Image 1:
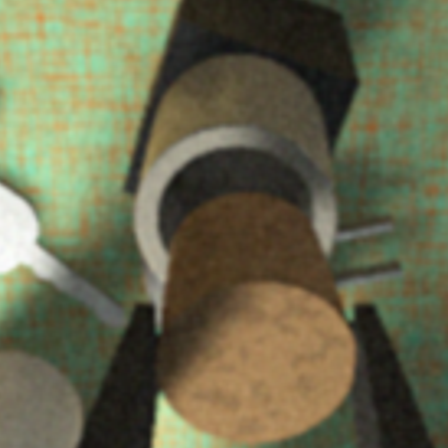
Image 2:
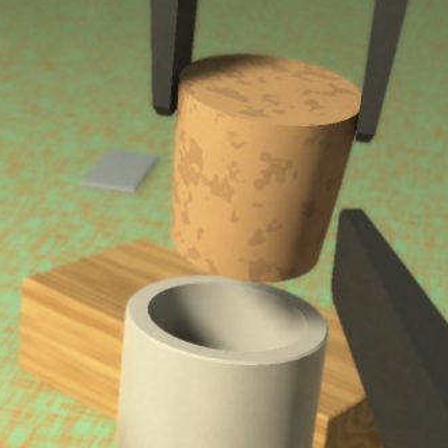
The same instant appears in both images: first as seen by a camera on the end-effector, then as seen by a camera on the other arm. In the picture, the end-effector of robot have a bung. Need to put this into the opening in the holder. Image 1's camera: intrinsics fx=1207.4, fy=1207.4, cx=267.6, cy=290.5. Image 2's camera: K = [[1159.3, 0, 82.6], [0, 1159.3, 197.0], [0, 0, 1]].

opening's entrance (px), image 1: (236, 221)
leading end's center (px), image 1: (245, 259)
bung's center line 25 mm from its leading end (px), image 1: (255, 358)
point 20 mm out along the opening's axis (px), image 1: (234, 274)
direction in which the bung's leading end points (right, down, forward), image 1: [-0.07, -0.56, 0.82]
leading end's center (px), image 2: (244, 243)
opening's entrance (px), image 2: (226, 315)
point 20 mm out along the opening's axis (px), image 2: (239, 199)
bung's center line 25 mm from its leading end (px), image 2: (269, 97)
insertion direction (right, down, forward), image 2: [-0.06, 0.94, 0.33]
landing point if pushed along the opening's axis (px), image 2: (236, 318)
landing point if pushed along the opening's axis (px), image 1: (246, 225)
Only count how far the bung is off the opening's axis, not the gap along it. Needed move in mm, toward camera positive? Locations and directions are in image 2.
-0.9 mm
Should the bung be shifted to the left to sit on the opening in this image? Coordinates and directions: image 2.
Yes
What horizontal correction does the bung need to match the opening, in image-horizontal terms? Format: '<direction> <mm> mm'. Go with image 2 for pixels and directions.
left 1.5 mm
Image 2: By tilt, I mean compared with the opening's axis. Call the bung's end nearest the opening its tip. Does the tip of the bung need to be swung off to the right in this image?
Yes.
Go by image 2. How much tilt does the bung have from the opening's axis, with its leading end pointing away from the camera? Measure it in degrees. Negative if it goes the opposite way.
+8
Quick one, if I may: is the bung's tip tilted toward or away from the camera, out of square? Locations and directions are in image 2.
Away
